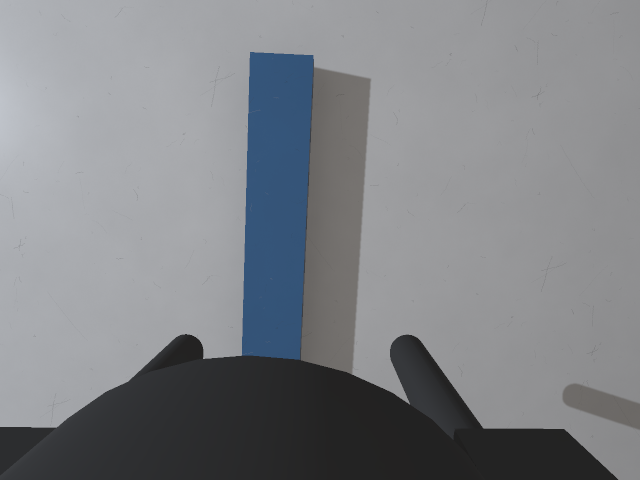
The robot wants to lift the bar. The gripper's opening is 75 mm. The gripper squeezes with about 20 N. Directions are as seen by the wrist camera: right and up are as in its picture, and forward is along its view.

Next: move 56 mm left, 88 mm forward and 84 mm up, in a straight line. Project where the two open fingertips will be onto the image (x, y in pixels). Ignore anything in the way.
[162, 180] and [276, 180]

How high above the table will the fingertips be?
9 mm

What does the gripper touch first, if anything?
The bar

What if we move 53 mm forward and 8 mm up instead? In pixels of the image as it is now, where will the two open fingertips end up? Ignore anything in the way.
[235, 307] and [370, 307]

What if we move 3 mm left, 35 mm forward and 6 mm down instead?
[221, 342] and [370, 342]
